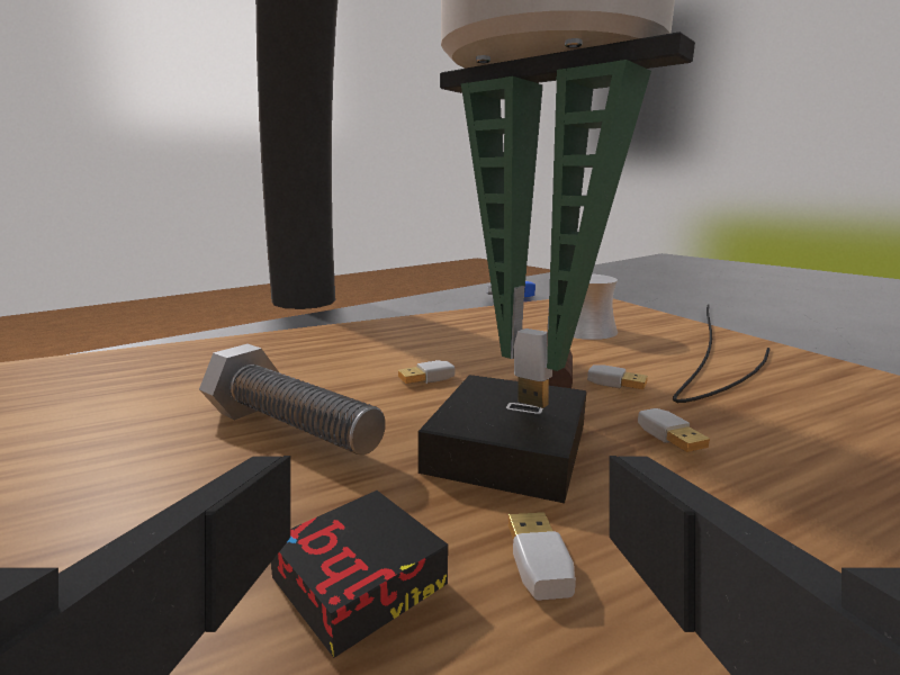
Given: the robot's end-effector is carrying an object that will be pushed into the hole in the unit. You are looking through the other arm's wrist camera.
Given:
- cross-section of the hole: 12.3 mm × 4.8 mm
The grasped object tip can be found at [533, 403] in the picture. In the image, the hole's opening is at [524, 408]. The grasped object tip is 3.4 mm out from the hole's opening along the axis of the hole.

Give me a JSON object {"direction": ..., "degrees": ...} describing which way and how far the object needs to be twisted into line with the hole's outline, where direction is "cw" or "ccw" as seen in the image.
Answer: {"direction": "ccw", "degrees": 21}

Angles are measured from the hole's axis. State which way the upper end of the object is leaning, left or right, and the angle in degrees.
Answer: Left, 3 degrees

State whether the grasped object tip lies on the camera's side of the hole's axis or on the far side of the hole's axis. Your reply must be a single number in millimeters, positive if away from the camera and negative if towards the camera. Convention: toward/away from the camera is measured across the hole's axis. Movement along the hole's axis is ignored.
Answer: -2
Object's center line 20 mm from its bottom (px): [532, 357]
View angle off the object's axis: 67°
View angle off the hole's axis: 66°
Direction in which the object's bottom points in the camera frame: [0.05, 0.96, 0.27]
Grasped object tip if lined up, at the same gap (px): [524, 400]
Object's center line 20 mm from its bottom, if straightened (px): [535, 357]
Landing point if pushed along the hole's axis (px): [532, 411]
